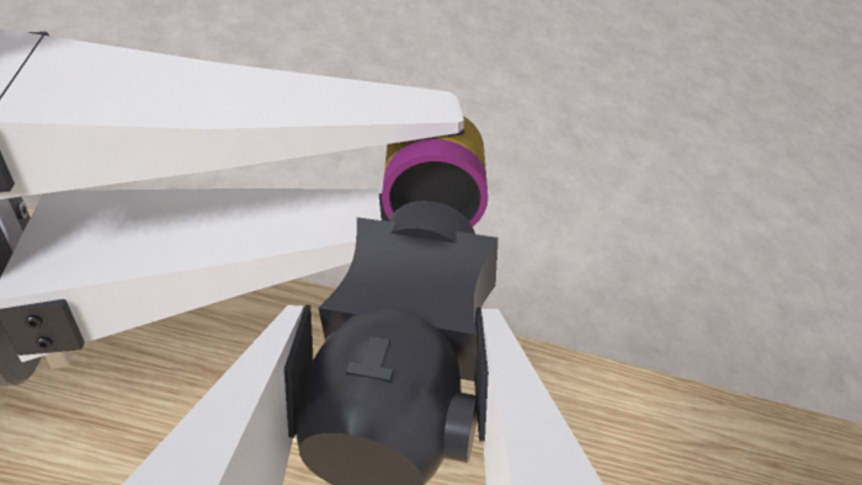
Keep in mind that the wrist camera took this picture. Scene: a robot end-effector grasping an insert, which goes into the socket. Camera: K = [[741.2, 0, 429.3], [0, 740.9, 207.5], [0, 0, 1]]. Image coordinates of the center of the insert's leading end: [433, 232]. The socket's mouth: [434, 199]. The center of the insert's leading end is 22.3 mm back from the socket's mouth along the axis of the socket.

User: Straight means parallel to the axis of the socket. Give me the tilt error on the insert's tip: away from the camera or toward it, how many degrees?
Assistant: Toward the camera, 7°

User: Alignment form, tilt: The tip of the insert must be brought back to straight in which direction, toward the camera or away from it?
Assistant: The tip must be brought back 7° away from the camera.

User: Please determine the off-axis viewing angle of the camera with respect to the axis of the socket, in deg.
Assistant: 37°

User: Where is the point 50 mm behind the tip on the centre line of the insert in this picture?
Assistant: [373, 427]

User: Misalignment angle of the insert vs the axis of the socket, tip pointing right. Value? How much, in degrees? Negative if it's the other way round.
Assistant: 12

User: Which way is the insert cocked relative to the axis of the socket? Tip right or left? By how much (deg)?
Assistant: right, 12°

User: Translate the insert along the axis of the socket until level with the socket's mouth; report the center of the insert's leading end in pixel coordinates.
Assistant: [433, 176]

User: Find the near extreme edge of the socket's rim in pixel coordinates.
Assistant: [435, 162]

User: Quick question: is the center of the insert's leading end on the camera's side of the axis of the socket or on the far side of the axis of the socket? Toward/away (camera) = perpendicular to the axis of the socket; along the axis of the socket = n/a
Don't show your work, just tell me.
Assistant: camera's side

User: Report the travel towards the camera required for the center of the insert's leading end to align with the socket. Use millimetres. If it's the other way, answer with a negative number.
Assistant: -7.3

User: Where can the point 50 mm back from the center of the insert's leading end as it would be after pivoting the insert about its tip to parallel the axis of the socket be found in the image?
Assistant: [430, 415]

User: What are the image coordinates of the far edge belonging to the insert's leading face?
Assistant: [433, 261]

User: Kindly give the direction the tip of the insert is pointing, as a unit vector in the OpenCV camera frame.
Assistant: [0.22, -0.68, 0.70]

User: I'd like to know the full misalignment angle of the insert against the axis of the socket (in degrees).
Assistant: 14°
